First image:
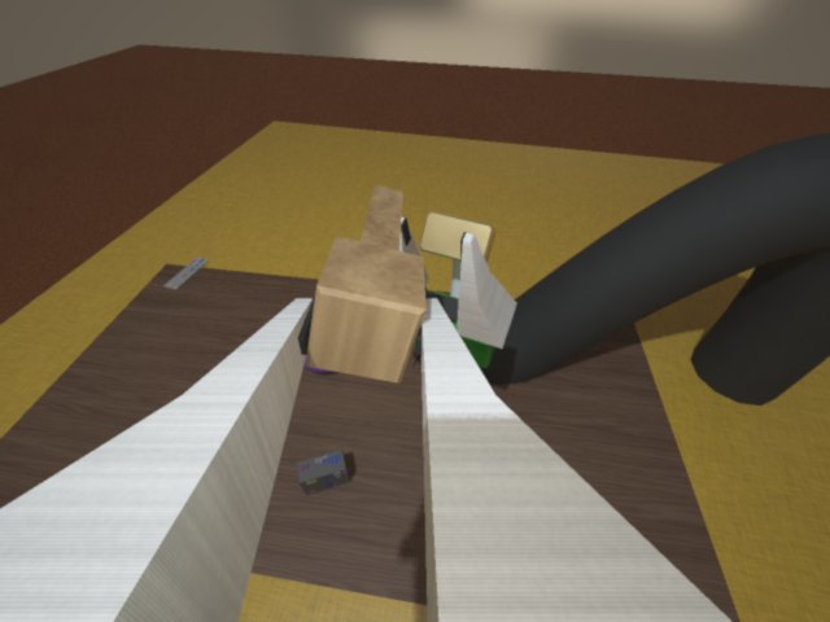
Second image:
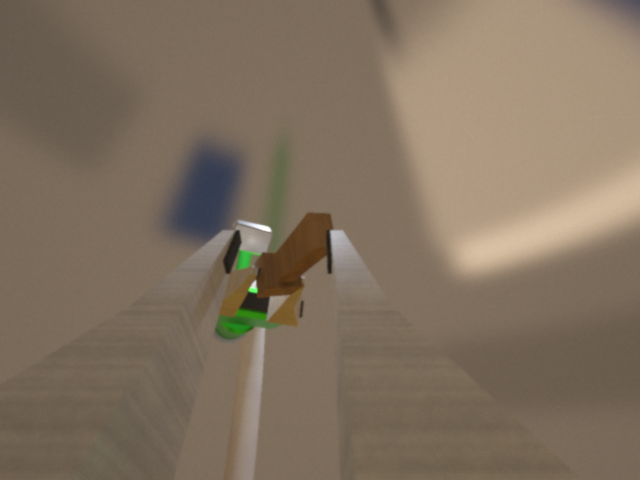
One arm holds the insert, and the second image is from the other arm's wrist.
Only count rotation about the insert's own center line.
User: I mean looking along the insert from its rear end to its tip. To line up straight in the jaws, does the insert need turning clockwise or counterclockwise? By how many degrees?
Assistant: counterclockwise, 15°

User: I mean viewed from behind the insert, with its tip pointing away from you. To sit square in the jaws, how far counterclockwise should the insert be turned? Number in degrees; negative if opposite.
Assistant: +15

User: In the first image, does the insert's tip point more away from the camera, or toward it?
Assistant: away

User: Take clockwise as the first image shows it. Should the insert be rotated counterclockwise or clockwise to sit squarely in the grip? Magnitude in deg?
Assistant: counterclockwise, 15°
